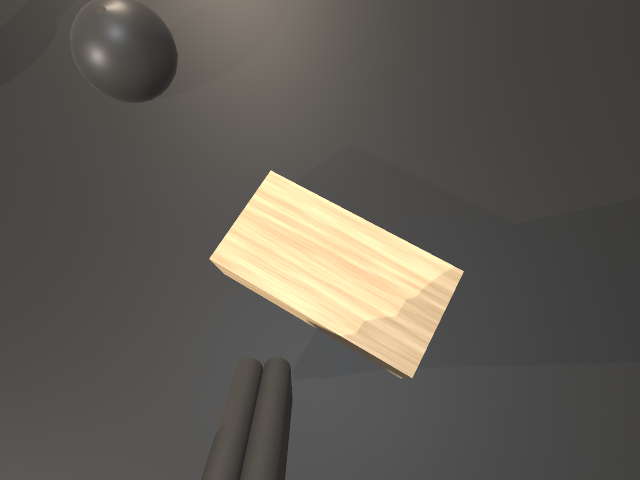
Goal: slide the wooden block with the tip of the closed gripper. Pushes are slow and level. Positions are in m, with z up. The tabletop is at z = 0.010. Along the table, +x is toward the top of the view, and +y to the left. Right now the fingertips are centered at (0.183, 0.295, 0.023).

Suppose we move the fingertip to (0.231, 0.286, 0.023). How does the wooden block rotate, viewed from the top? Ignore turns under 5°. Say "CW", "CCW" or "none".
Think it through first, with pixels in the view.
The push goes from (265, 384) to (299, 222).
In the view, it goes mostly up.
The center of mass is at (334, 272).
The push's line passes left of the center of mass.
Pushing up, left of the center of mass, turns it clockwise.
Answer: CW

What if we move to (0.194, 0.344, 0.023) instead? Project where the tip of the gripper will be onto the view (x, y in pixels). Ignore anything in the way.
(94, 344)

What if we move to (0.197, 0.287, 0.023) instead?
(293, 334)
